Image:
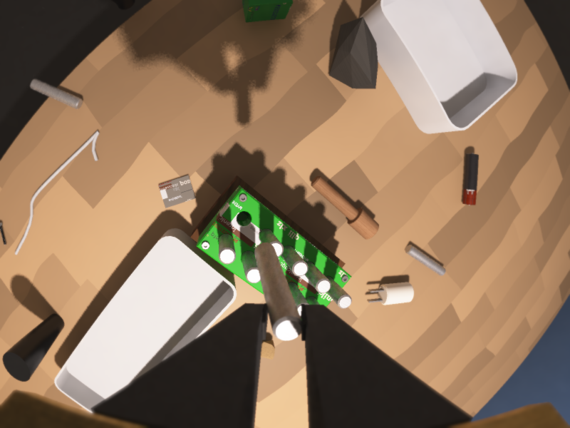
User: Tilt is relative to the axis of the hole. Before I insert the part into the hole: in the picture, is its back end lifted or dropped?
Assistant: Dropped

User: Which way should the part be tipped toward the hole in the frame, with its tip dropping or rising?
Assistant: dropping

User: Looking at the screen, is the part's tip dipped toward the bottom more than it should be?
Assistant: No

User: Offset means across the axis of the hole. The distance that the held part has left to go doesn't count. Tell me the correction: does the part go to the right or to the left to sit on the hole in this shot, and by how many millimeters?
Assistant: To the left, 5.8 millimeters

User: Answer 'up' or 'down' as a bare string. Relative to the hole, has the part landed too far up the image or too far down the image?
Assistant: down
